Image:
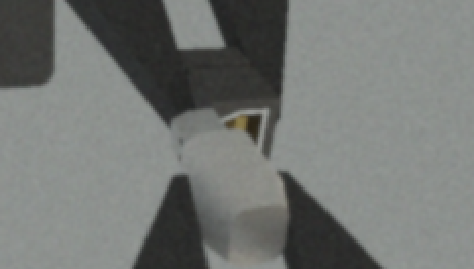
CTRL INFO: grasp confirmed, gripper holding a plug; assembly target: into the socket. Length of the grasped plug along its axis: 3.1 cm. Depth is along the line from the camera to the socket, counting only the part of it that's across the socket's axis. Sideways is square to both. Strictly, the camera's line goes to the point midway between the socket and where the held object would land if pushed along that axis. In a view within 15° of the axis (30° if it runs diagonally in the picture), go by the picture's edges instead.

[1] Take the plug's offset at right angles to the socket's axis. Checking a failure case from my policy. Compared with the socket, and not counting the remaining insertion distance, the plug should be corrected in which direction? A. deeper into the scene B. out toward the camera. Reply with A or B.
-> A

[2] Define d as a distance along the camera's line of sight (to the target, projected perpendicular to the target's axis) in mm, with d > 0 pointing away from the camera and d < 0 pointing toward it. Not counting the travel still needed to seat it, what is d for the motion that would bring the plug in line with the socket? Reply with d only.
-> 11.3

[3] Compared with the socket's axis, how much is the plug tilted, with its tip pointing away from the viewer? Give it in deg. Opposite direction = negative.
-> 0.0

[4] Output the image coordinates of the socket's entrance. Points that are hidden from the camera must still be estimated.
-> [241, 134]

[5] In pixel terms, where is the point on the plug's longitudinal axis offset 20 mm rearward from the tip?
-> [231, 194]

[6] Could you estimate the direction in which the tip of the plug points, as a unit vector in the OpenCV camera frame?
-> [-0.18, -0.50, 0.85]

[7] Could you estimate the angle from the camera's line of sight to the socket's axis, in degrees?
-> 38.1

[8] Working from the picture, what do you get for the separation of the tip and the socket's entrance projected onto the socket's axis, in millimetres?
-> 5.4

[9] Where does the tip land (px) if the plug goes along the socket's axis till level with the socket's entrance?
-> [180, 115]

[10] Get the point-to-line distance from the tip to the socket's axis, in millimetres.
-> 13.3
